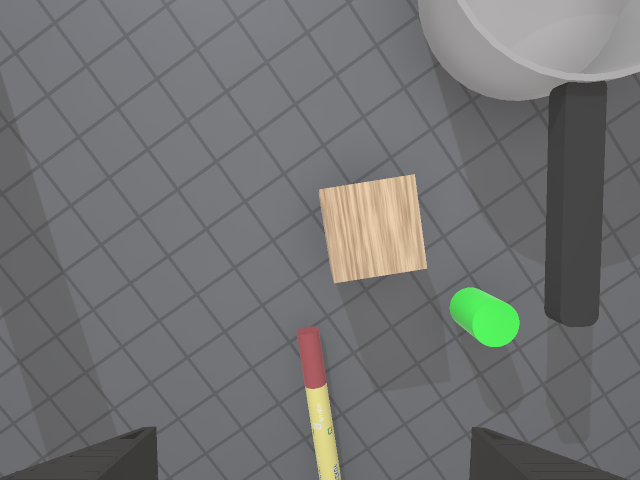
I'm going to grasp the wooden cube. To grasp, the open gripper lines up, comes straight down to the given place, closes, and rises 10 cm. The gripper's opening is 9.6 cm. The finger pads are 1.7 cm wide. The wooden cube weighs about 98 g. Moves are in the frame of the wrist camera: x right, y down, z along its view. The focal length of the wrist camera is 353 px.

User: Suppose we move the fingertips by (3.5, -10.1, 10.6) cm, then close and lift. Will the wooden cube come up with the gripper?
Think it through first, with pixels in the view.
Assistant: Open fingertips: (296, 180) and (453, 181)
Their height above the table: 3.9 cm
Way in: clear.
The fingers overlap it by 1.5 cm from their tips.
Width at the pads: 5.5 cm
Once gripped, the pads press on it head-on.
Weight: about 98 g
Center of mass: (367, 226), 2.6 cm horizontally from the middle of where it's gripped
The pads can hold that.
Answer: Yes.

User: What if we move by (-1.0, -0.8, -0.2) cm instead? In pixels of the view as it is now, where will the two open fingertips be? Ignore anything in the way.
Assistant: (119, 429) and (438, 429)

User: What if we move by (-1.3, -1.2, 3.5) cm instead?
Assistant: (165, 372) and (403, 373)
